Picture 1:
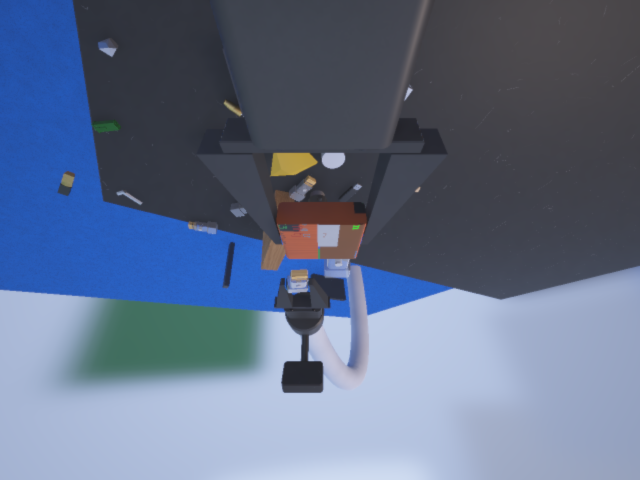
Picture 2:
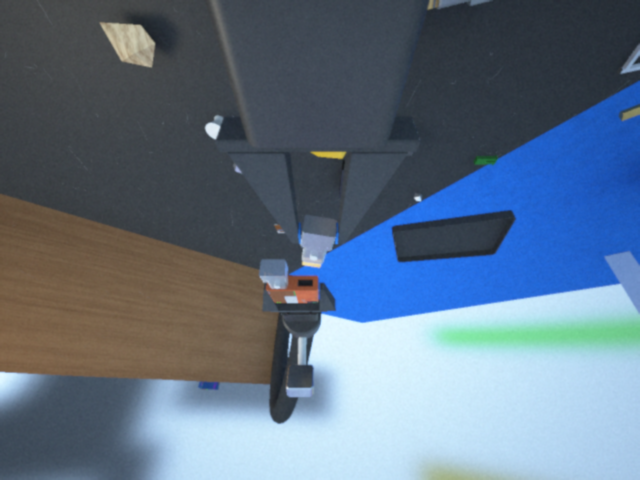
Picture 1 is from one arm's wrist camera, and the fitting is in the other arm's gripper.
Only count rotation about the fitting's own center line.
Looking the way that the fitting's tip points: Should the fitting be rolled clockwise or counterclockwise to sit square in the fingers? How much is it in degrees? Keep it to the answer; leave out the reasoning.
Counterclockwise, 6°
